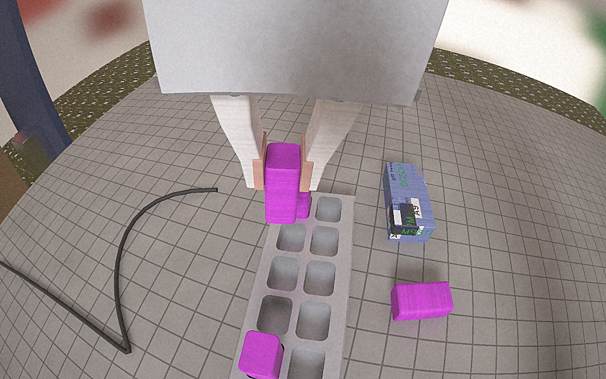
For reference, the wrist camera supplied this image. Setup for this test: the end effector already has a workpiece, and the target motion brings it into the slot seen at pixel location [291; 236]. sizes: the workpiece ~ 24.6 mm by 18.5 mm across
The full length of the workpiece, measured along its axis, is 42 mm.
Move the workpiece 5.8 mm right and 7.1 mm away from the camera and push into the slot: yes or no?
No. Swing the workpiece's upper end 5.6° left and 2.6° toward the camera, pivoting on its tip. Turn it 10.2° clockwise, as seen from its upper end. Then make that move, and push it straight in.
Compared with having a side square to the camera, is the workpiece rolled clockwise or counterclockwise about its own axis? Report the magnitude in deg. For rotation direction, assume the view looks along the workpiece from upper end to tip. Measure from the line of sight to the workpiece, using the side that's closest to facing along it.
0.0°
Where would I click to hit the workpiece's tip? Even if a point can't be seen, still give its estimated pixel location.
[280, 209]
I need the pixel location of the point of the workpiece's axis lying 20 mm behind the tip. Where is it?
[281, 185]
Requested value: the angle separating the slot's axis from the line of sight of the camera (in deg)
33.9
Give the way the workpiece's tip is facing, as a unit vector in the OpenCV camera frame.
[-0.08, 0.73, 0.68]
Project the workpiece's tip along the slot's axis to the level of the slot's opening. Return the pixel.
[284, 245]
